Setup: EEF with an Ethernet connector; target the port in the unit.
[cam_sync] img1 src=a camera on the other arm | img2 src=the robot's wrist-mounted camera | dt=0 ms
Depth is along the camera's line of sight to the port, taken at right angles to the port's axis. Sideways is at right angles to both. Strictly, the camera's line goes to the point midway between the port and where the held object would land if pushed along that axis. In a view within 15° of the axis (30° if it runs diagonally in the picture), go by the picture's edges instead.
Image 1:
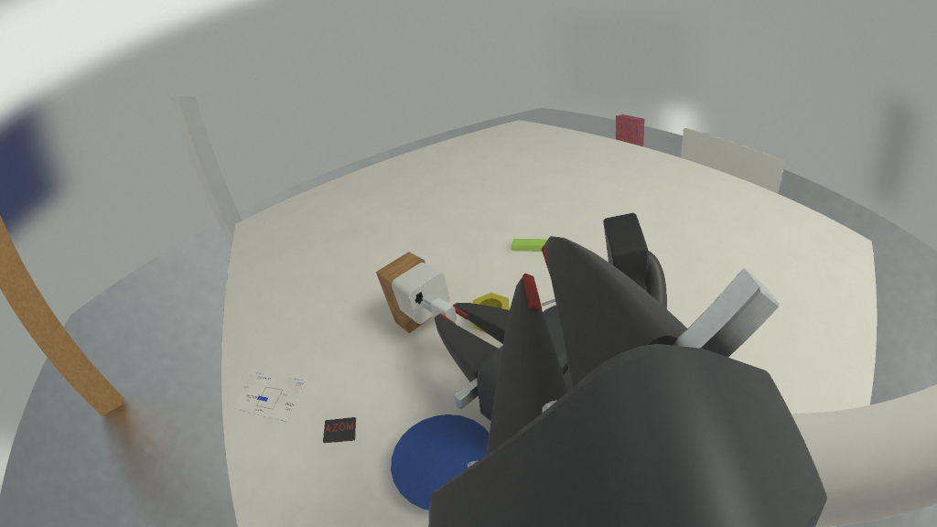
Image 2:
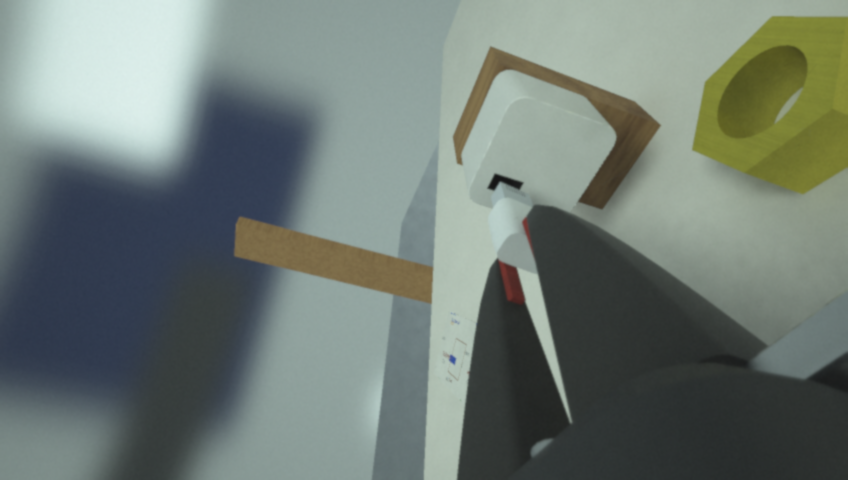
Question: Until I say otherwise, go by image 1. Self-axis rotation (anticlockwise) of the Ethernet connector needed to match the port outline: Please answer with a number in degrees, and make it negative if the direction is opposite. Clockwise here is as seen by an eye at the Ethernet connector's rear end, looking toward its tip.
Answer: 5
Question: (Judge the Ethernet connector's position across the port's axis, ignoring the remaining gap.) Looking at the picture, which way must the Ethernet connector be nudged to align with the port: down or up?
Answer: Down
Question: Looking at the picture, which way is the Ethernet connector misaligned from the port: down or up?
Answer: Up
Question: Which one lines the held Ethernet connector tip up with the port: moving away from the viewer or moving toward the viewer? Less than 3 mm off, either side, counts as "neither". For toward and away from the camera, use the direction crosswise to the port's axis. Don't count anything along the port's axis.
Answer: neither
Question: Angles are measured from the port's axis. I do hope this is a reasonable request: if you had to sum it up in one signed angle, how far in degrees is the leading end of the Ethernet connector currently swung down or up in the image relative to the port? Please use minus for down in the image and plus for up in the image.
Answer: -2°
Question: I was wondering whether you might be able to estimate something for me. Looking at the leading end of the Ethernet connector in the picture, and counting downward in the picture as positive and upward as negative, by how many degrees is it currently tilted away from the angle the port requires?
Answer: +2°
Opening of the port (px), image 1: x=420, y=298
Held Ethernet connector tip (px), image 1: x=425, y=301
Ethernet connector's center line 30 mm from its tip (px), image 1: x=447, y=314
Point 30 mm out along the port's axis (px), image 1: x=440, y=311
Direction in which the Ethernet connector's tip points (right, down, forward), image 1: [-0.70, -0.30, 0.65]
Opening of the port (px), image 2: x=505, y=185
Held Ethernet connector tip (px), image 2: x=509, y=195
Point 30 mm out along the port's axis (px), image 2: x=520, y=233
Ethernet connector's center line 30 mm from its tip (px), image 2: x=524, y=244
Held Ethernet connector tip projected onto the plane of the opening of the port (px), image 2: x=506, y=183
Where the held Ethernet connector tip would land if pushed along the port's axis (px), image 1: x=420, y=297
